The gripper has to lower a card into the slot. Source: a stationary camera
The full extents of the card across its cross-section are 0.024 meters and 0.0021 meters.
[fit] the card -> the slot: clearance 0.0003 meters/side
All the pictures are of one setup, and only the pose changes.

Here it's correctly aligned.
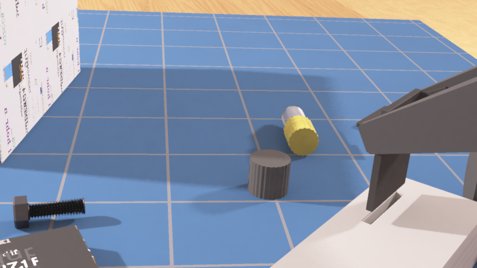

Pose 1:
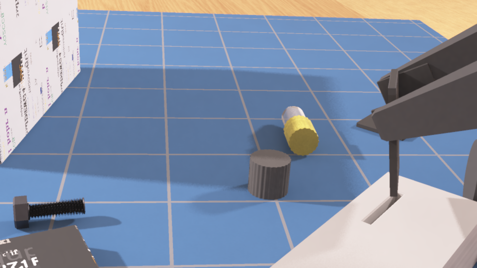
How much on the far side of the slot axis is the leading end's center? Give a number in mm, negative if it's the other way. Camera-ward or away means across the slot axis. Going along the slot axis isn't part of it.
-1
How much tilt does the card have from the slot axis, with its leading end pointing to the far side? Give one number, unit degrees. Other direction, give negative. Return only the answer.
-4
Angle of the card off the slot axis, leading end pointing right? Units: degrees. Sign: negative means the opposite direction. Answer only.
10
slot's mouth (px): (384, 206)
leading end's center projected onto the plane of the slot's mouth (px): (390, 209)
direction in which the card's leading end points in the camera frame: [0.08, 0.95, 0.29]

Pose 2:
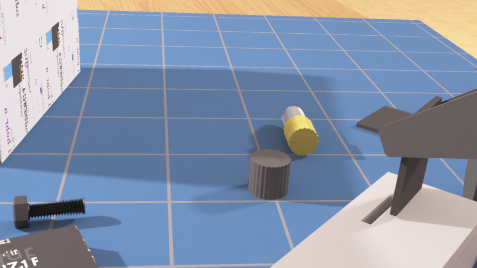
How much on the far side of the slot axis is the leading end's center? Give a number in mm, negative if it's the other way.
5
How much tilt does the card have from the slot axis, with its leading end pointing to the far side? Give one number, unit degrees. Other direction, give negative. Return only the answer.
-1
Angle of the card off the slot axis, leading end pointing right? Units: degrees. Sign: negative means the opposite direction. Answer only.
-2
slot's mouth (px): (384, 206)
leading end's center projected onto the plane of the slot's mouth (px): (405, 202)
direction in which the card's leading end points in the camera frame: [-0.09, 0.92, 0.39]

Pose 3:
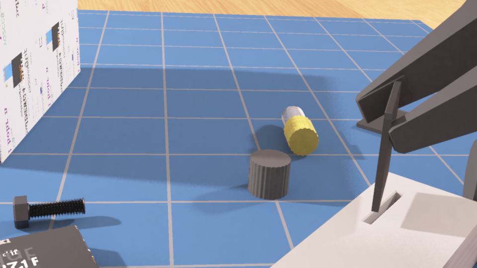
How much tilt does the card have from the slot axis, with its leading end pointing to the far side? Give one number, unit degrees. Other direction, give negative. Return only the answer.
3
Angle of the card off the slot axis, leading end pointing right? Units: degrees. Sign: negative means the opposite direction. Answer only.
1
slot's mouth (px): (384, 206)
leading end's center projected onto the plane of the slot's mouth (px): (377, 205)
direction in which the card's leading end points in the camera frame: [-0.02, 0.89, 0.45]

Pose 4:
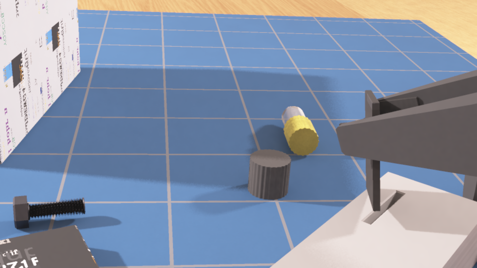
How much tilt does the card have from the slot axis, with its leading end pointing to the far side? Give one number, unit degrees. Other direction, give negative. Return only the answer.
-10
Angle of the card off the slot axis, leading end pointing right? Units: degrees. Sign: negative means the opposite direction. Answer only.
9
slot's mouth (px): (384, 206)
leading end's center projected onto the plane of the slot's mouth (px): (371, 205)
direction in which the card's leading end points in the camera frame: [0.05, 0.98, 0.21]

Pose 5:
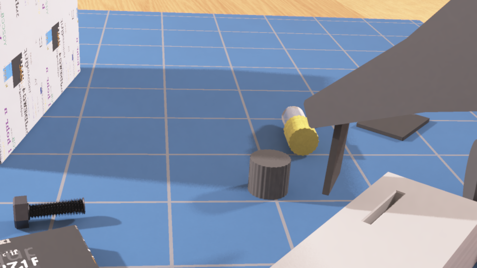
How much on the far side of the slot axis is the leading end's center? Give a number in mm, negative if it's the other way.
6
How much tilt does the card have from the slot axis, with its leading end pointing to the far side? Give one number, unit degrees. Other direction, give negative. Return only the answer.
-8
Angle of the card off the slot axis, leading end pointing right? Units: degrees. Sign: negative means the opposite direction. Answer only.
-3
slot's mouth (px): (384, 206)
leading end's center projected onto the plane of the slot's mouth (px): (330, 188)
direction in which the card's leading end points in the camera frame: [-0.14, 0.95, 0.28]

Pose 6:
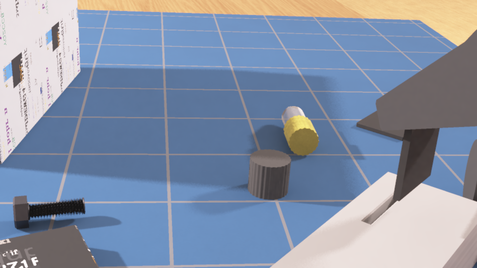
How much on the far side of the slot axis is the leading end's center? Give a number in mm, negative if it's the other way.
-2
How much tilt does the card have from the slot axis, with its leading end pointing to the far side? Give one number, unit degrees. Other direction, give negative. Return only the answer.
-2
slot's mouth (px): (384, 206)
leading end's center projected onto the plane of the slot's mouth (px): (407, 213)
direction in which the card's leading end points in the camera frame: [-0.07, 0.93, 0.37]

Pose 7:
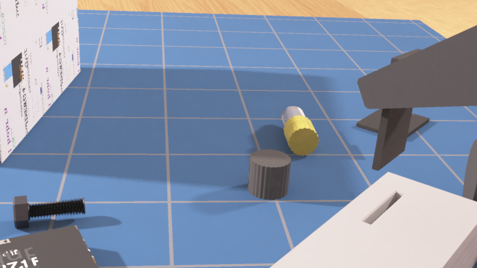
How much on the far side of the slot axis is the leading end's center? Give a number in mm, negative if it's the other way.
-2
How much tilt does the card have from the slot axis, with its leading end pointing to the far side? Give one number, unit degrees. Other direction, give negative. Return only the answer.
-7
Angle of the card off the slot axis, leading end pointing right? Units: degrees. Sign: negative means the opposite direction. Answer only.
-1
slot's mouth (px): (384, 206)
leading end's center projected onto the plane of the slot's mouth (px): (380, 209)
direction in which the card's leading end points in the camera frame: [-0.10, 0.95, 0.30]
